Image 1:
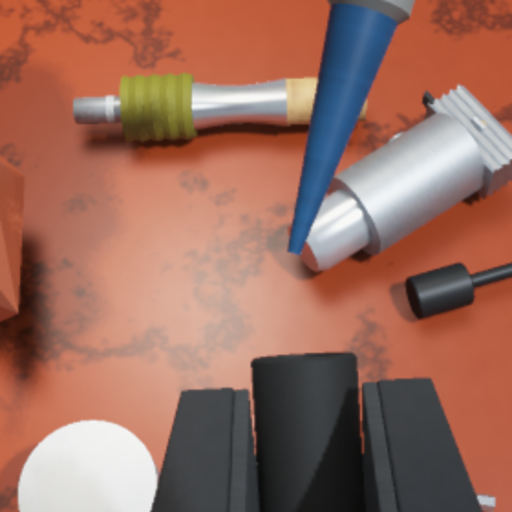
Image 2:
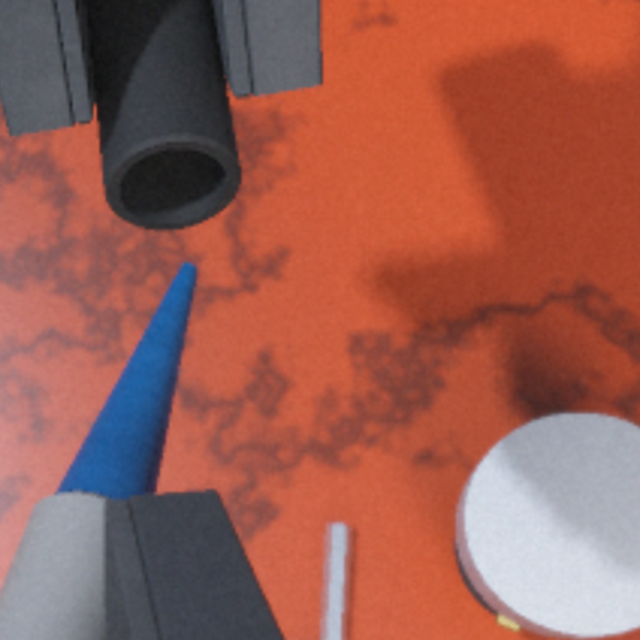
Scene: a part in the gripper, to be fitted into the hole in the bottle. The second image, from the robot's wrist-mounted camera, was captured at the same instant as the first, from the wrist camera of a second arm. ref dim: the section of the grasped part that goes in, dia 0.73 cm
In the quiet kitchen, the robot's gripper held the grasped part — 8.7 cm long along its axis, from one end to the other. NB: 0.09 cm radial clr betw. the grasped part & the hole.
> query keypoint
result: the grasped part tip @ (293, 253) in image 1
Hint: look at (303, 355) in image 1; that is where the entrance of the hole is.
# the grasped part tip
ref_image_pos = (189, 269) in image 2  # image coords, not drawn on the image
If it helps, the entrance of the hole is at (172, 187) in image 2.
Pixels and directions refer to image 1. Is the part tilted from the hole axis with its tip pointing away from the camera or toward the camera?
Away

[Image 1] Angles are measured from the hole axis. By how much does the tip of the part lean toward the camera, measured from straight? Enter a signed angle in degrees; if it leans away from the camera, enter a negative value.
-6°

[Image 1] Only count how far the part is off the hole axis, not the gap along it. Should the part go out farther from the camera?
Yes

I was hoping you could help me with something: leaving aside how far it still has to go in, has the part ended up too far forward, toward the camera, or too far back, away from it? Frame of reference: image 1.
forward
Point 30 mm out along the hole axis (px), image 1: (288, 83)
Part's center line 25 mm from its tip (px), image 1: (361, 23)
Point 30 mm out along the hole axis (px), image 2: (211, 480)
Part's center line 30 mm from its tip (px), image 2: (79, 571)
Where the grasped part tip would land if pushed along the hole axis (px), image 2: (175, 169)
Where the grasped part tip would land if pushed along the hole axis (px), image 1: (299, 356)
